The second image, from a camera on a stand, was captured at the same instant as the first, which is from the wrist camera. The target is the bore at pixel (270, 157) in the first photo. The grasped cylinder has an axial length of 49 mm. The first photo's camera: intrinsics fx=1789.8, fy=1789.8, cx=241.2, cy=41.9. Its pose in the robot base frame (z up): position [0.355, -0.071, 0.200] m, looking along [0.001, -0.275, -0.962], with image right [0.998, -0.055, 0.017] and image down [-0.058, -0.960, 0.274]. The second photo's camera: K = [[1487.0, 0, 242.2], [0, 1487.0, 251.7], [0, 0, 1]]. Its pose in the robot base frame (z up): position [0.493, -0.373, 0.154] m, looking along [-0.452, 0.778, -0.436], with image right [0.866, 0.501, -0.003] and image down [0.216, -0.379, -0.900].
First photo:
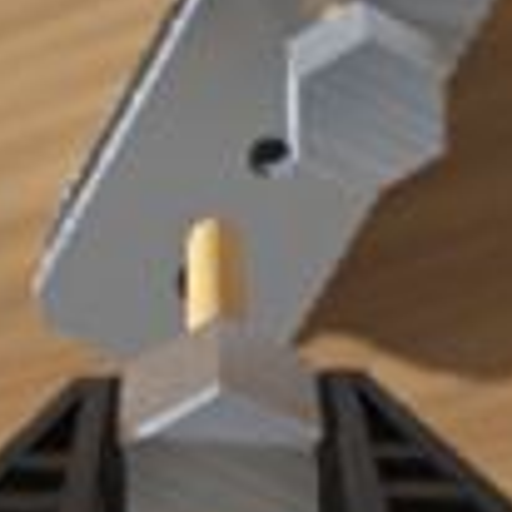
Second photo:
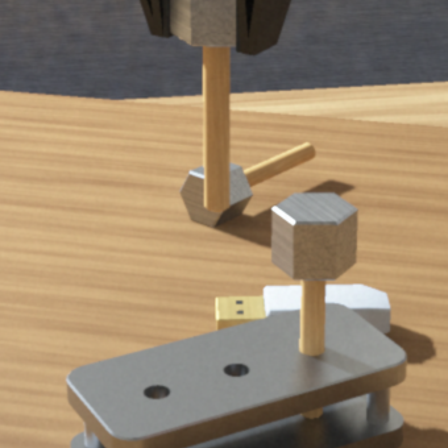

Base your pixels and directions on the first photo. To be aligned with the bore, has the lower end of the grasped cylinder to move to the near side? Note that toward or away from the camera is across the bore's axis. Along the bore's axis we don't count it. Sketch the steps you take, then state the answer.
The first photo: tip at (215, 240), bore at (270, 157)
The second photo: tip at (217, 207), bore at (236, 370)
Let g be the gap along the axis, d the offset away from the first photo's camera, and s the offset to the right in the first photo
s ≈ -6.4 mm
In the first photo it looks 7.8 mm out along the axis: 0.34 g + 0.94 d + 0.04 s = 7.8
In the second photo it looks 32.6 mm out along the axis: 0.86 g - 0.44 d - 0.26 s = 32.6
Solving: g = 34.1 mm, d = -3.7 mm
=> no
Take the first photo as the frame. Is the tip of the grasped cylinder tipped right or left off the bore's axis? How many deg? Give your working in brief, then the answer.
Tip at (215, 240)
30 mm back along its center line: (219, 375)
If it were straight, that would be at (217, 375)
The difference has a component of 2.2 px right
At about 11.81 px/mm, that's 2.2 / 11.81 = 0.2 mm
Its rear end leans asin(0.2 / 30) = 0° that way
=> 0°
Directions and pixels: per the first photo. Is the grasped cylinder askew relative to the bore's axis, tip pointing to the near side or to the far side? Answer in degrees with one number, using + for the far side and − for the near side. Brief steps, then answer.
If it were straight, the grasped cylinder would be seen about 22° from end-on
It's seen about 22° from end-on
Its rear end leans 22 - 22 = 0°
=> 0
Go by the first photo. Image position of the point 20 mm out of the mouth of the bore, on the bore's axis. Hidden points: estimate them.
(276, 219)
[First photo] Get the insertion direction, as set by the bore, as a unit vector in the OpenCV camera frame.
[-0.02, -0.27, 0.96]
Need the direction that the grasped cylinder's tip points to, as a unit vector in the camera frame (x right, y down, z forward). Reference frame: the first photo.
[-0.02, -0.27, 0.96]
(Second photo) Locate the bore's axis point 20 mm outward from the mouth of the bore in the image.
(236, 284)
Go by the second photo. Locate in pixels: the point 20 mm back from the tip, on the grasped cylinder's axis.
(216, 114)
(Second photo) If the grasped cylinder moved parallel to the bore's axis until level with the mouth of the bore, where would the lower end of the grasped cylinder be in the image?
(218, 354)
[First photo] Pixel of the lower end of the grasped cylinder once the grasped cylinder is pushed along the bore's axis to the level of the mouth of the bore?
(215, 132)
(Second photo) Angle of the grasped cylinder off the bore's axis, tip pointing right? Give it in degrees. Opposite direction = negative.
0
